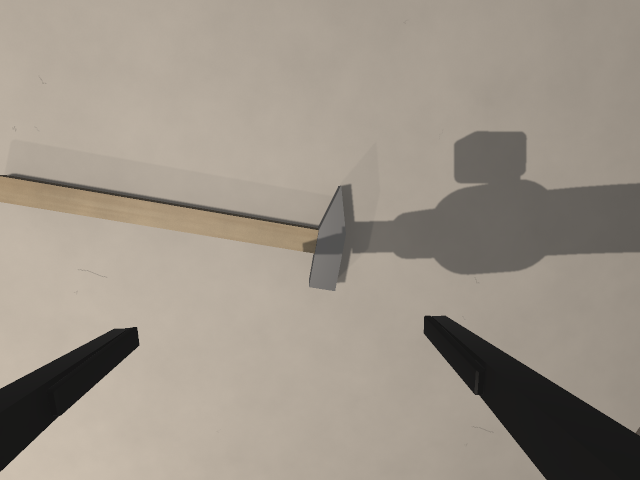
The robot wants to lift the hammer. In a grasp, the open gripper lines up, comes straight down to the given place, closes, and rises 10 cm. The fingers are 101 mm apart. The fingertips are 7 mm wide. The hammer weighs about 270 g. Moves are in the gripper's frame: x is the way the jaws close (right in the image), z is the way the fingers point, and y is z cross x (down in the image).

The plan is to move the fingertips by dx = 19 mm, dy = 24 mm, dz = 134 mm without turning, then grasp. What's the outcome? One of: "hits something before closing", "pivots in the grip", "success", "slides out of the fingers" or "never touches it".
success

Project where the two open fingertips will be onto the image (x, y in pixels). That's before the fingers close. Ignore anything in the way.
[260, 283] and [381, 279]

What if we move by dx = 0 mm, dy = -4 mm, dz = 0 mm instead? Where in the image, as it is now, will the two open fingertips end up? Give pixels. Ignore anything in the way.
[137, 325] and [423, 314]
